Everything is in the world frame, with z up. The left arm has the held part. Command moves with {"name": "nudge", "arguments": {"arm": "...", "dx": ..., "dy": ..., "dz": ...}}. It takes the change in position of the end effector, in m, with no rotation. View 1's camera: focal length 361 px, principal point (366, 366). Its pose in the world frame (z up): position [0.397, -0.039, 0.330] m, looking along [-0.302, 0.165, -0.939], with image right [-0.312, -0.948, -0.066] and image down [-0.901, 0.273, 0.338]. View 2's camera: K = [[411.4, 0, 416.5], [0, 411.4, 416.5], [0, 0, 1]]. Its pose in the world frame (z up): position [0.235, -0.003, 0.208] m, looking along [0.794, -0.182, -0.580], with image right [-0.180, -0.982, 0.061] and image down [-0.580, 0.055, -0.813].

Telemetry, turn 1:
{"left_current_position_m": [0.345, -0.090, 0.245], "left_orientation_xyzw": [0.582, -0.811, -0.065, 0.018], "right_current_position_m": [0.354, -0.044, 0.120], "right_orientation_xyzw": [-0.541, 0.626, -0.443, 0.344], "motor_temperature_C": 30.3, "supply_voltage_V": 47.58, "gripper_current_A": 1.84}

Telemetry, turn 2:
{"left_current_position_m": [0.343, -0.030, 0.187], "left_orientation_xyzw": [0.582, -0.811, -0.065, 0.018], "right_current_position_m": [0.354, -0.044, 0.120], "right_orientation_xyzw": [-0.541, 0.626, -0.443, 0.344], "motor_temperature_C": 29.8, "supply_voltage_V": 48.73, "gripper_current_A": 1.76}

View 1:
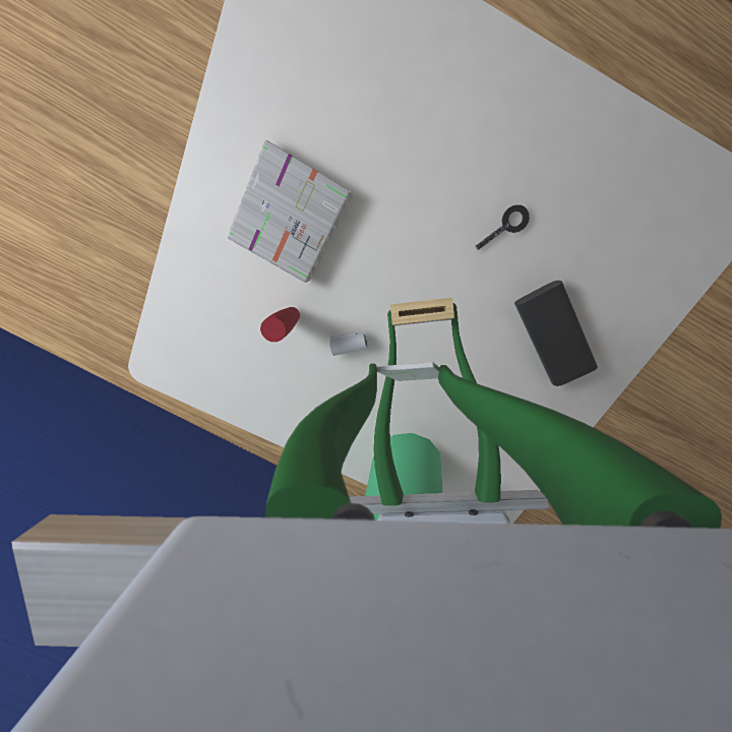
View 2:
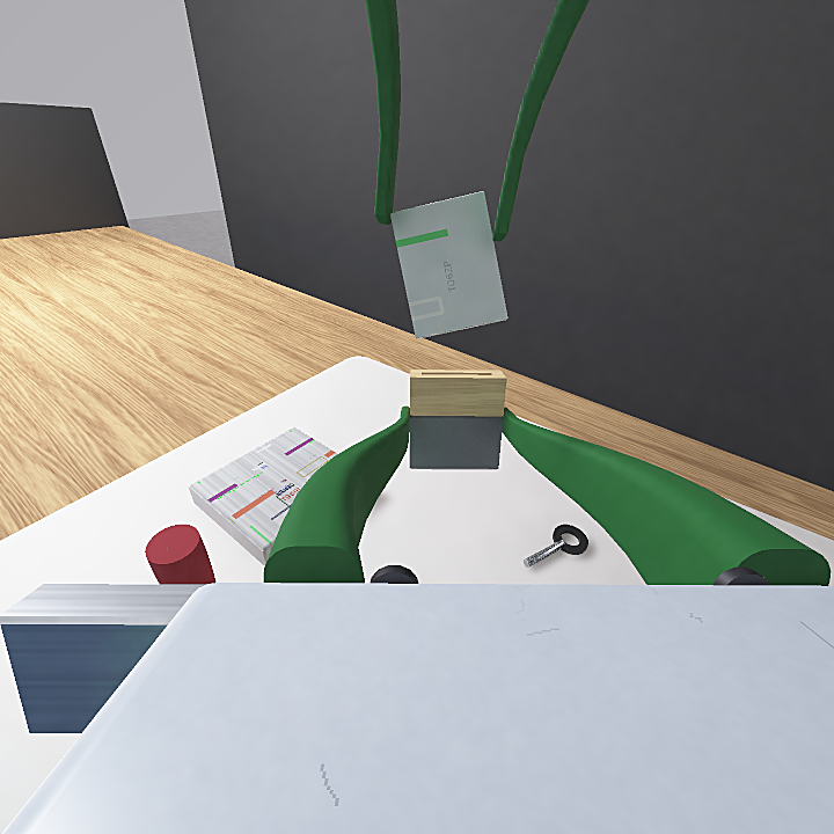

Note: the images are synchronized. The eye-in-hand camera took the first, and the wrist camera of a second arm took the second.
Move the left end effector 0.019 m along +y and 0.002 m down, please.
{"name": "nudge", "arguments": {"arm": "left", "dx": 0.000, "dy": 0.019, "dz": -0.002}}

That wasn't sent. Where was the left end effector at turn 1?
[0.345, -0.090, 0.245]
